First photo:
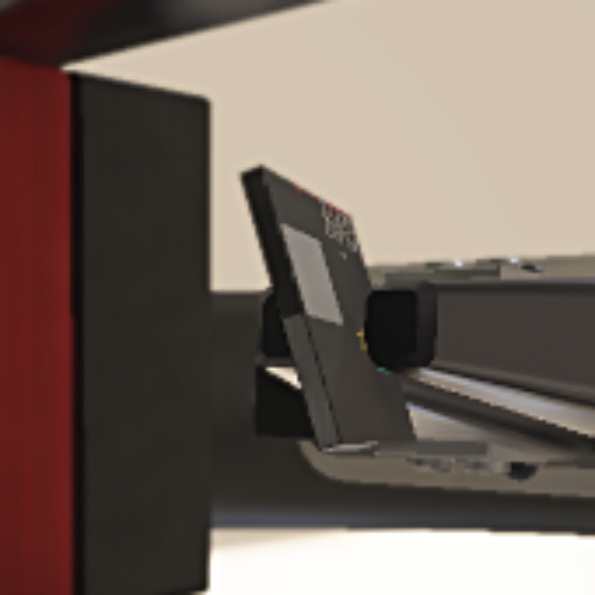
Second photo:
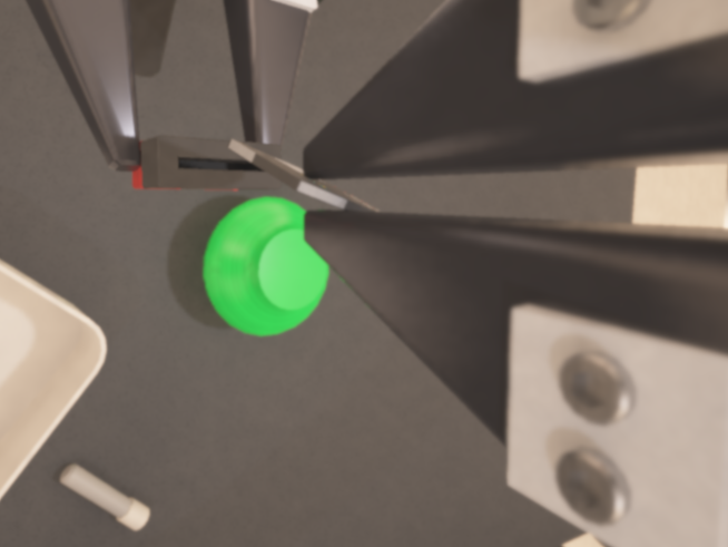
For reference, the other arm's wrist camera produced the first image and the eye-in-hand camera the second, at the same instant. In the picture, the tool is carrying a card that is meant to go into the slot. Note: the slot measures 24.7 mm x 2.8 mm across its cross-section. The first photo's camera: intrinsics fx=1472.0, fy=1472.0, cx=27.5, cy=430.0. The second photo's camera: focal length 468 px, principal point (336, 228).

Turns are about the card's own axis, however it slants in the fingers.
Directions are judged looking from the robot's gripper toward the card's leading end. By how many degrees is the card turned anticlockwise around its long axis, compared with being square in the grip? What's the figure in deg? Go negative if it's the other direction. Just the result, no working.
-18.3

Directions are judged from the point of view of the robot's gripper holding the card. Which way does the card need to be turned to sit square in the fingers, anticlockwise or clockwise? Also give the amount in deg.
18.3° anticlockwise

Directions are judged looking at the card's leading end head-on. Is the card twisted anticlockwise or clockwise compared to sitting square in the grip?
anticlockwise

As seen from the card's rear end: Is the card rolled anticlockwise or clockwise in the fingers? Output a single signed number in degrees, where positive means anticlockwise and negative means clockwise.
-18.3
